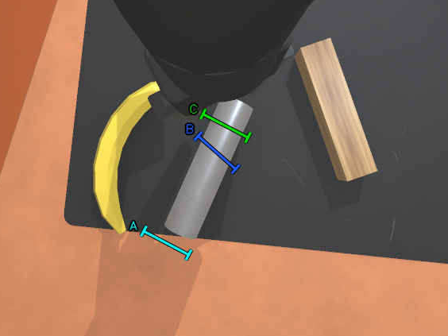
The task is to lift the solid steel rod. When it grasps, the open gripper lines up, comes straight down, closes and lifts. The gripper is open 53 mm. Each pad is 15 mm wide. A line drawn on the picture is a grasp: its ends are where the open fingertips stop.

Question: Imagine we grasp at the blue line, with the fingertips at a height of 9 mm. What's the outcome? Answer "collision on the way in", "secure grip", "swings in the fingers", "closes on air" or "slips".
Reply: swings in the fingers
